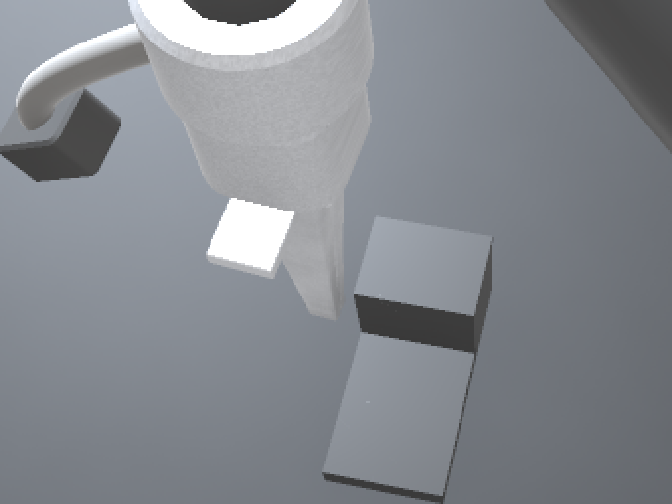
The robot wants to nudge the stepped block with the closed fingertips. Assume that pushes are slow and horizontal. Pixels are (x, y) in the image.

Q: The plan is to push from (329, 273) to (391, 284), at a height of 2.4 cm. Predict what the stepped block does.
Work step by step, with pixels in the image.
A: In the image, it goes mostly right.
The center of mass is at (419, 324). Projected to the push's height, it's at (418, 319).
The push's line passes above the center of mass.
Pushing right, above the center of mass, turns it clockwise.
Answer: It slides, and turns clockwise by about 10° (seen from above).
